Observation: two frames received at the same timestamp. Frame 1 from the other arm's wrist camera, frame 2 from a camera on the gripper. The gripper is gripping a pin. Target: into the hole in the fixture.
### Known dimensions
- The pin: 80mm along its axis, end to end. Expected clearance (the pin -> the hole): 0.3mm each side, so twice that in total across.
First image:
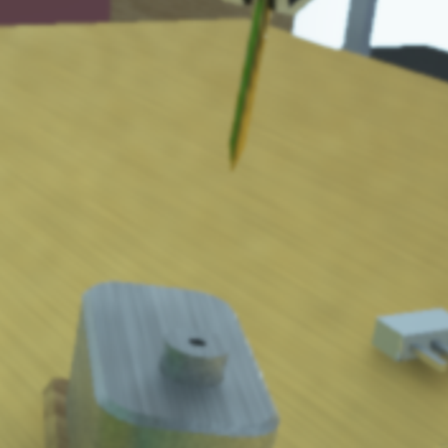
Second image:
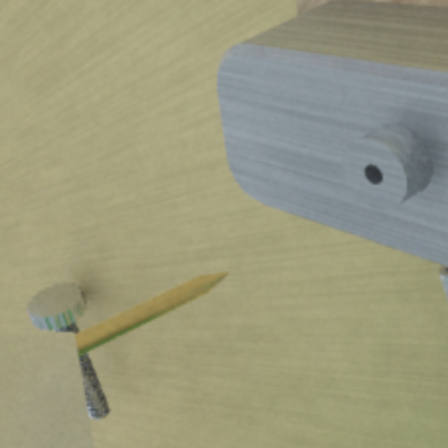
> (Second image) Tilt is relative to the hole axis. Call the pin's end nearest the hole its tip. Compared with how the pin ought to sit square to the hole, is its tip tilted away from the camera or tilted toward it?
Toward it
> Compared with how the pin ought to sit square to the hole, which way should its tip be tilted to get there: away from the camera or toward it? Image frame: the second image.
Away from the camera
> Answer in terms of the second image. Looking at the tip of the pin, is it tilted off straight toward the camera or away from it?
Toward
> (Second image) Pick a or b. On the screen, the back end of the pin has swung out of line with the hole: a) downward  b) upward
b
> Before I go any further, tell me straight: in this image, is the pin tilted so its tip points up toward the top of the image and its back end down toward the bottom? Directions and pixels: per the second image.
No
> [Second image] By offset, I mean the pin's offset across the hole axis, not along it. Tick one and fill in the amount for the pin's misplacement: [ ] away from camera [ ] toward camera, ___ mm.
Toward camera, 1.2 mm
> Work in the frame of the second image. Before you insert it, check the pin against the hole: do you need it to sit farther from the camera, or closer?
Farther
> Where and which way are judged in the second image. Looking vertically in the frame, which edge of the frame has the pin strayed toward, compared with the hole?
The bottom edge
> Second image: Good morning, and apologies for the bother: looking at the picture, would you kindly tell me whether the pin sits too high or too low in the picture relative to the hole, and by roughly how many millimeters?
Too low, by 1.9 mm
